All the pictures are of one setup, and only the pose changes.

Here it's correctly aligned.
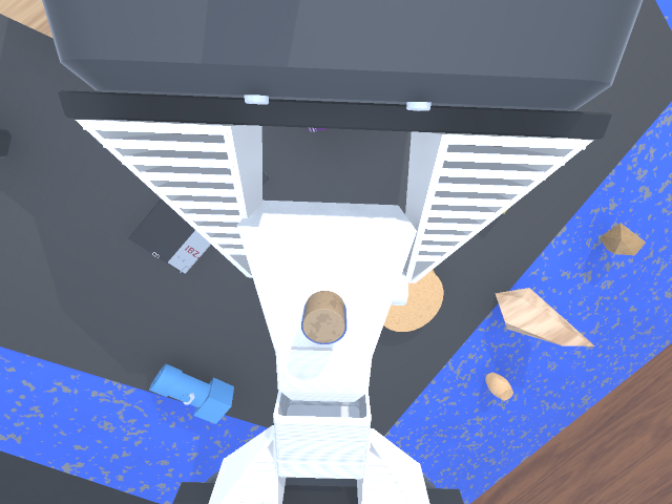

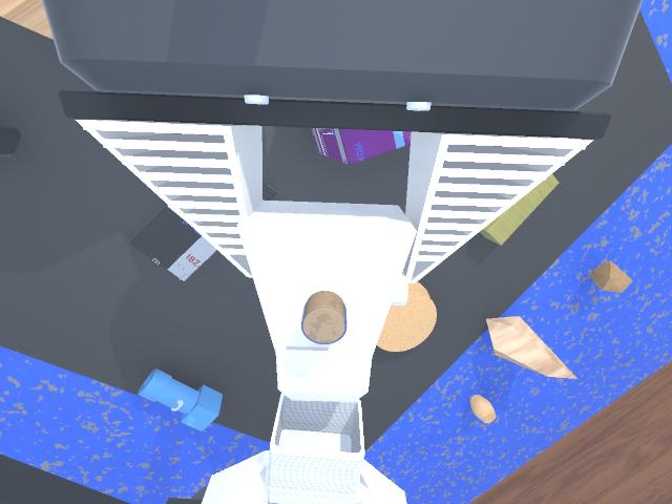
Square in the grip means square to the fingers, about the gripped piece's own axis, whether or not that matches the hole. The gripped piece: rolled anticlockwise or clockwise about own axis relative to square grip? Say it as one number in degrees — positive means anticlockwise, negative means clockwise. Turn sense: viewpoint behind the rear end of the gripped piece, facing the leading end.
0
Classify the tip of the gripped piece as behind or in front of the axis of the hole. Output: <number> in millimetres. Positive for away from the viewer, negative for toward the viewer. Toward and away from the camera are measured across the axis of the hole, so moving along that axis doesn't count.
2.9
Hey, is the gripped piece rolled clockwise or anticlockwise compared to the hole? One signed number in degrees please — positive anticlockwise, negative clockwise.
1
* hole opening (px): (319, 421)
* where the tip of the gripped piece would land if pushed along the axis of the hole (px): (319, 414)
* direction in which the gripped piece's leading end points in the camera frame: [-0.04, 0.91, 0.41]

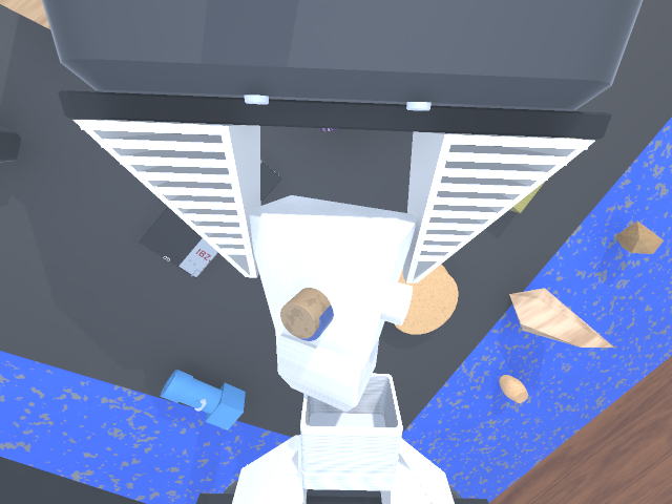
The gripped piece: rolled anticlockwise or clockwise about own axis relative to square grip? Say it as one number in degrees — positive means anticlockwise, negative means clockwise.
-25
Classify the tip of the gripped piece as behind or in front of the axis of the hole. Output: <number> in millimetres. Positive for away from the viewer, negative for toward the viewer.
4.2
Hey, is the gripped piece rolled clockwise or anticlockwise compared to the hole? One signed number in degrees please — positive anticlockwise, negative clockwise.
-25
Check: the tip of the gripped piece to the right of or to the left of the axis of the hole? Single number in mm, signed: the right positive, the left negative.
-8.7
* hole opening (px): (350, 398)
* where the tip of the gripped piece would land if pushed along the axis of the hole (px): (327, 387)
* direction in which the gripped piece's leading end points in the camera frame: [-0.04, 0.91, 0.41]

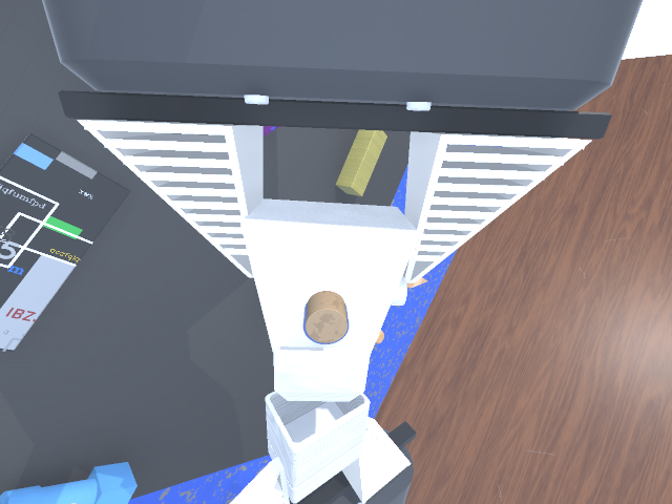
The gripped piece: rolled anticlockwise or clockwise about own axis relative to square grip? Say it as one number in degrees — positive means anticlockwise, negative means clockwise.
3
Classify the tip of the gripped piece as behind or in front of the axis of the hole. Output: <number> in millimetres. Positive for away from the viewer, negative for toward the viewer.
-0.1
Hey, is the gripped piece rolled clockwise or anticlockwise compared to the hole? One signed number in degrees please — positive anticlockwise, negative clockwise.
-32
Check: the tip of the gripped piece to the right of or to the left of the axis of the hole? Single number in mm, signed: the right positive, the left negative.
0.0
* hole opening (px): (317, 399)
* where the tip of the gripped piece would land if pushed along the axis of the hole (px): (318, 399)
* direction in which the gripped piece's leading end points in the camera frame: [-0.07, 0.91, 0.41]

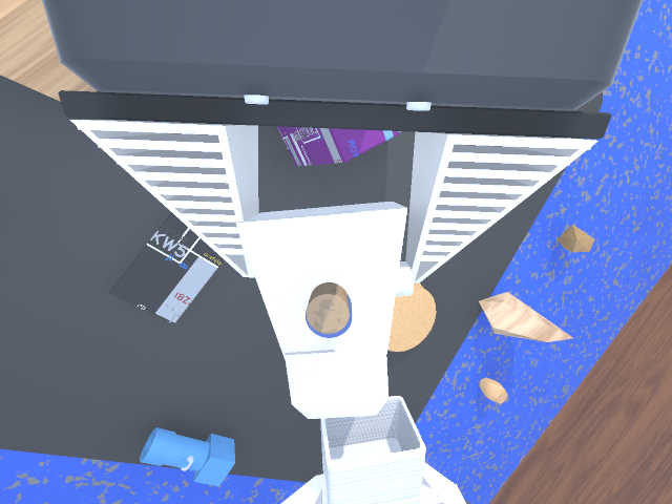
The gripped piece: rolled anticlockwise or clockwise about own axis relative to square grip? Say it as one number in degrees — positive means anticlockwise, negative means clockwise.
-2
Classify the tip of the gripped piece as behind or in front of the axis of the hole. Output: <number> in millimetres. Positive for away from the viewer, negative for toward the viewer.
-1.8
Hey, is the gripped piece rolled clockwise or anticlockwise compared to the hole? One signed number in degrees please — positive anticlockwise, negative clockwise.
-10
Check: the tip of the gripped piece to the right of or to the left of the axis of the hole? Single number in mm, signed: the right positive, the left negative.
-9.8
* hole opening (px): (369, 426)
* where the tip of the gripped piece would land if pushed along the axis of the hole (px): (342, 429)
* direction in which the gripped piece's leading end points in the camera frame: [0.09, 0.97, 0.23]

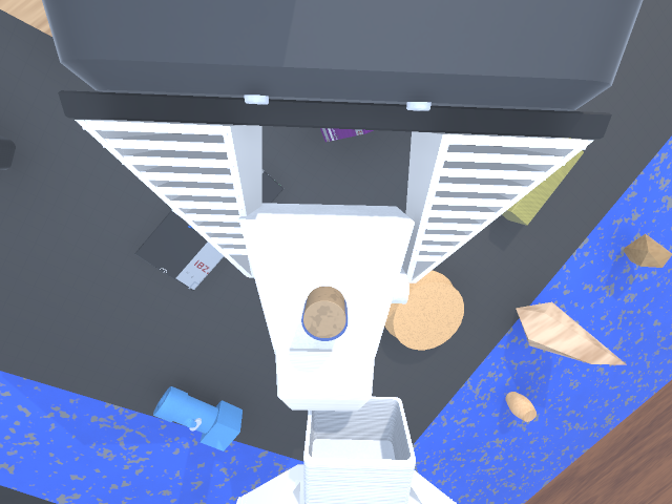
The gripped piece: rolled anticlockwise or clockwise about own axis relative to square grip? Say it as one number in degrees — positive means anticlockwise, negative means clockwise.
0
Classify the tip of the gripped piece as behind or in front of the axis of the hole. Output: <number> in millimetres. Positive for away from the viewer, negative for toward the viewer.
8.8
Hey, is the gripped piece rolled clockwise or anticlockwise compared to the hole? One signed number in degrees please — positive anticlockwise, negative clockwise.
0
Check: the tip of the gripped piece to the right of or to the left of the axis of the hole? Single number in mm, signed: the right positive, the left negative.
-11.9
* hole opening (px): (357, 425)
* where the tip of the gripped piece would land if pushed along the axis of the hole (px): (325, 400)
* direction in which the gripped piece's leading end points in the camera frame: [-0.02, 0.95, 0.31]

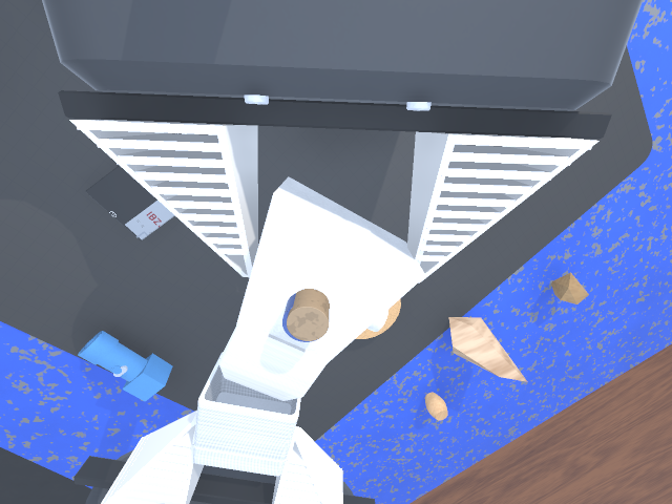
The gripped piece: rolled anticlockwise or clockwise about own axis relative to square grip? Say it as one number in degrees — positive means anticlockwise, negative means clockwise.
0
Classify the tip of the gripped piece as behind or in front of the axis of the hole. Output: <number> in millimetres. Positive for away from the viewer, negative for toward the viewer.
0.0
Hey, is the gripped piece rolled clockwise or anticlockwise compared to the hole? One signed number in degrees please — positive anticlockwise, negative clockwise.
0
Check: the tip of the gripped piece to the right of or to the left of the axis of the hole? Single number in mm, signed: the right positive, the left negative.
0.4
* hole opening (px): (257, 381)
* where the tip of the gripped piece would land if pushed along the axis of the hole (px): (258, 381)
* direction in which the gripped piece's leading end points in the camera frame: [-0.49, 0.80, 0.35]

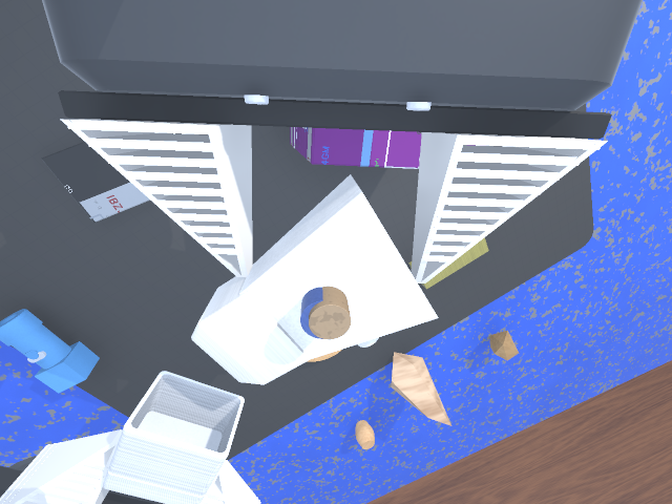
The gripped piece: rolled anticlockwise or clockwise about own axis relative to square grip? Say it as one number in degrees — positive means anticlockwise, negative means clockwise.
7
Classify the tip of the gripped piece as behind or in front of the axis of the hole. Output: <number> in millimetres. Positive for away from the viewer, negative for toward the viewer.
4.0
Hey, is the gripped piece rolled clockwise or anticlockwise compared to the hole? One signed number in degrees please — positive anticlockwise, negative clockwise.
3
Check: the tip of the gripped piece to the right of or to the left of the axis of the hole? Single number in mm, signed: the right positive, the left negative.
0.0
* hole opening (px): (192, 410)
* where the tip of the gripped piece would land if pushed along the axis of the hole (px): (196, 401)
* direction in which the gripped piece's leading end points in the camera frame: [-0.84, 0.51, 0.17]
